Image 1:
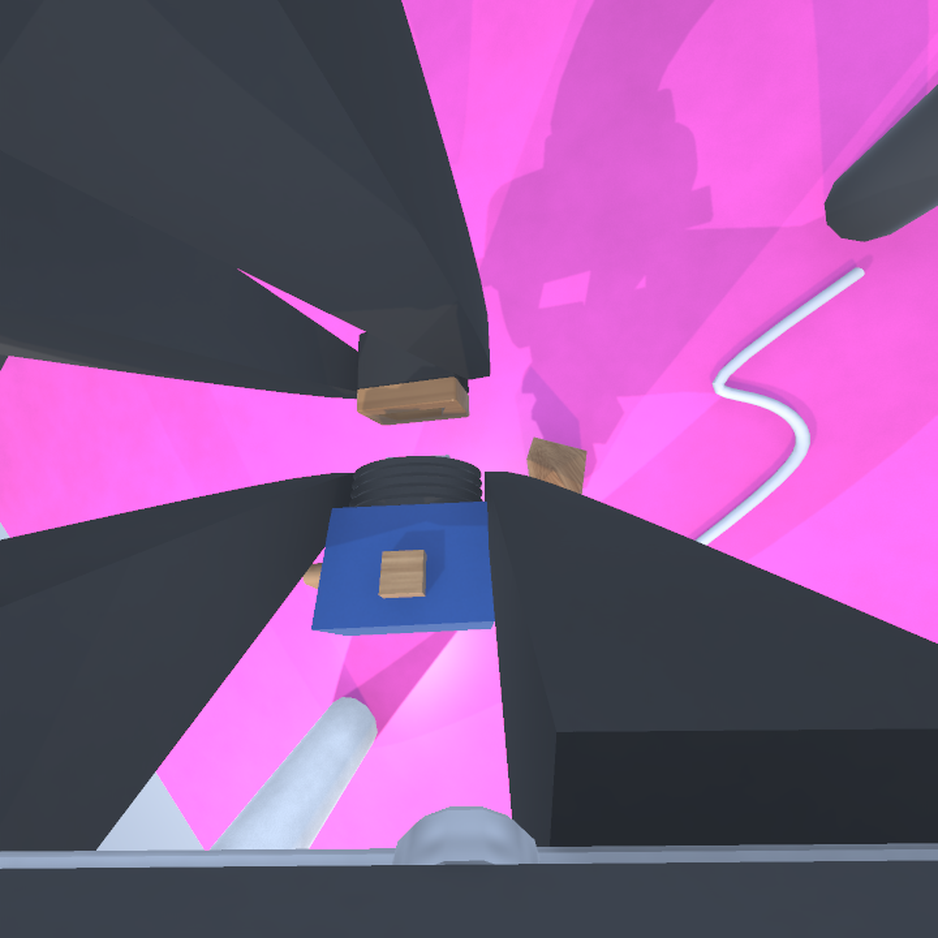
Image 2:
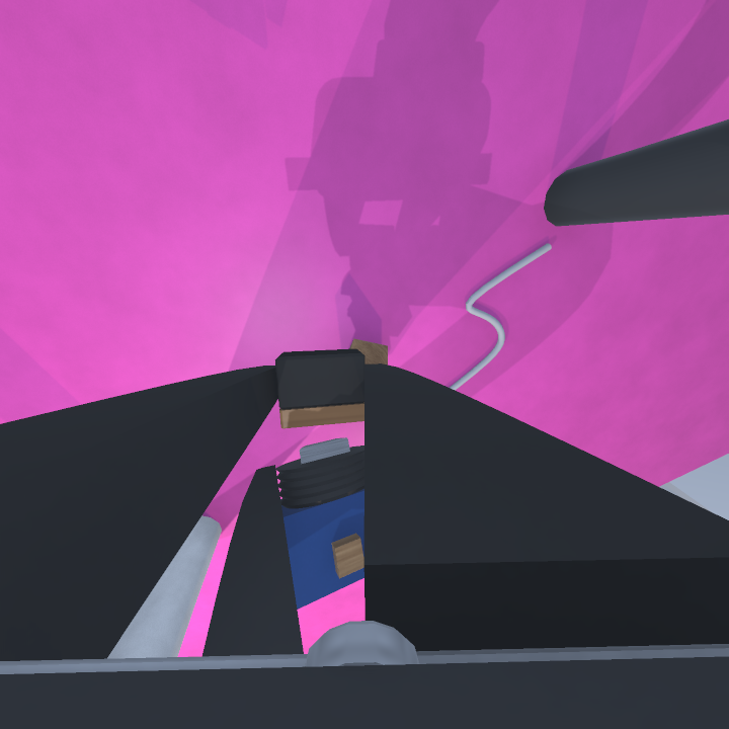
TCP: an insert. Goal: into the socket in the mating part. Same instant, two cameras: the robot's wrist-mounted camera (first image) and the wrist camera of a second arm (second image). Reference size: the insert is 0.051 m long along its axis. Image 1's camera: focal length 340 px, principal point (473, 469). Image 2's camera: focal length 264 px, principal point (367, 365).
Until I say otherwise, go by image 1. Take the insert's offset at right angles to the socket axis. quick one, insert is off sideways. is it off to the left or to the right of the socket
to the right
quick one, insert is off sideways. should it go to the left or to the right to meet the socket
to the left
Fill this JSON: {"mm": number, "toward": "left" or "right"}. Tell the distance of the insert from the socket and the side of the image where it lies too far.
{"mm": 1.2, "toward": "right"}
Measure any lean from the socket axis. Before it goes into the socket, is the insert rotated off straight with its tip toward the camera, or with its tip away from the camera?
It's rotated with its tip away from the camera.
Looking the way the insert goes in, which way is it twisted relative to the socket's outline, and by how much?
Clockwise, 14°
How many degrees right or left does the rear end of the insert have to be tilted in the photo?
2° right.
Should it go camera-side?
Yes.
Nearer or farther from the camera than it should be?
farther
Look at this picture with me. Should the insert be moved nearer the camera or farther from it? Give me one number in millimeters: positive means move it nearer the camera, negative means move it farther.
+6.5 mm
